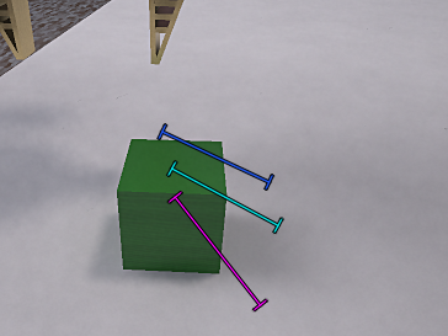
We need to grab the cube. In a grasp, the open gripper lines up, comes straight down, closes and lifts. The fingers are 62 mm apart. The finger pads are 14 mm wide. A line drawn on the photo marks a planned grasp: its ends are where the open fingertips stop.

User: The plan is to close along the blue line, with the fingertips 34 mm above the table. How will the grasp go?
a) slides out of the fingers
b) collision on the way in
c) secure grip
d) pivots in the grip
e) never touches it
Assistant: a
